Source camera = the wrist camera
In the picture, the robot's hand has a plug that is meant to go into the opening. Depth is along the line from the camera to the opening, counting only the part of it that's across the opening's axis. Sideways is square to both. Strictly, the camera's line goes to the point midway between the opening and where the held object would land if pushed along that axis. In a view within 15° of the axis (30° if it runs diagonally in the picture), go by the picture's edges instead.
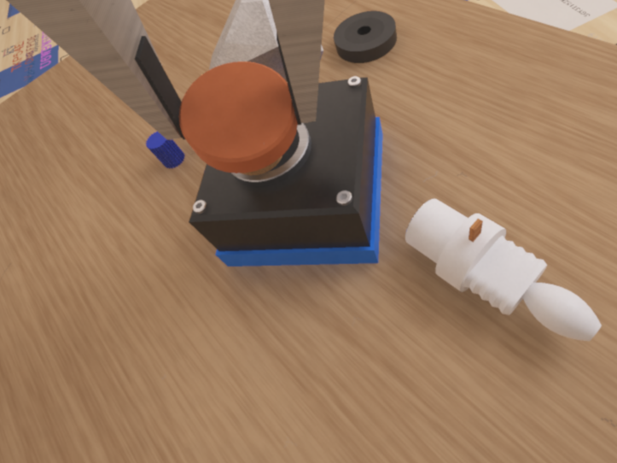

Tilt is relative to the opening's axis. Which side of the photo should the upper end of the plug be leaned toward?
The left.

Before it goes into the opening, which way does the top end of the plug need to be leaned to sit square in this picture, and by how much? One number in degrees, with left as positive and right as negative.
4°

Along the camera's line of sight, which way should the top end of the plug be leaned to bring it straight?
Away from the camera

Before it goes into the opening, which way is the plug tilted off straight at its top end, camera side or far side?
Camera side

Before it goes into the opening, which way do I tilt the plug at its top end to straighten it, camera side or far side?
Far side

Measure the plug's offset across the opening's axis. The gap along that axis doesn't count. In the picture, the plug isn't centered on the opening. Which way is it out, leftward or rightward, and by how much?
Leftward, 5 mm

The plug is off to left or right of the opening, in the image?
Left

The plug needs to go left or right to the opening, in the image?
Right

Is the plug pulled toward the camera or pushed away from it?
pulled

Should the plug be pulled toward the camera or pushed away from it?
pushed

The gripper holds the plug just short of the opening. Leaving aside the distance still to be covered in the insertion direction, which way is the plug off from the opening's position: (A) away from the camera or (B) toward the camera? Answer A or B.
B
